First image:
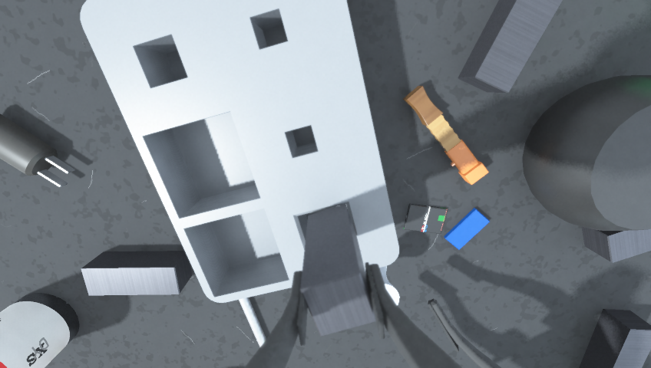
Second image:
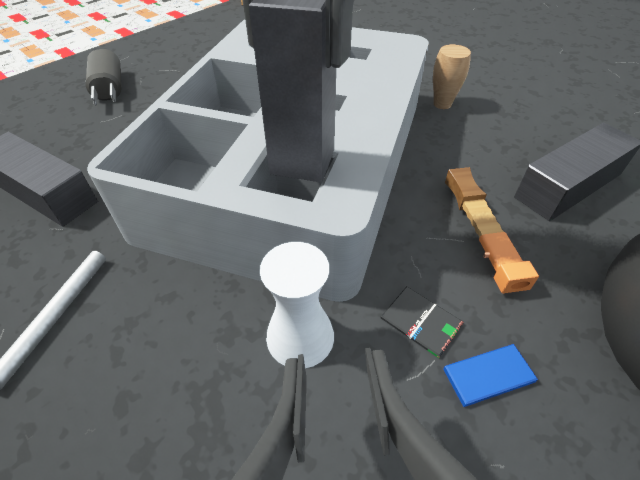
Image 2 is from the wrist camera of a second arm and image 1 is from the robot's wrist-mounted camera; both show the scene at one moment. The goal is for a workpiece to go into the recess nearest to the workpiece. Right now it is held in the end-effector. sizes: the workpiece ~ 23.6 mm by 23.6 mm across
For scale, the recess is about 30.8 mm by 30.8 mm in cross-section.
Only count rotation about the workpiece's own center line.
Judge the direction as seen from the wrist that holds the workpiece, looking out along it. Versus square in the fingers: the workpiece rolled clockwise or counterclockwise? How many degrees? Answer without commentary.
13° counterclockwise

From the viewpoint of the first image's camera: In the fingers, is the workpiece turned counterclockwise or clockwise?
counterclockwise

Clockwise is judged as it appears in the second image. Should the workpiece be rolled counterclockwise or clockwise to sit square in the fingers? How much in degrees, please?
13° clockwise
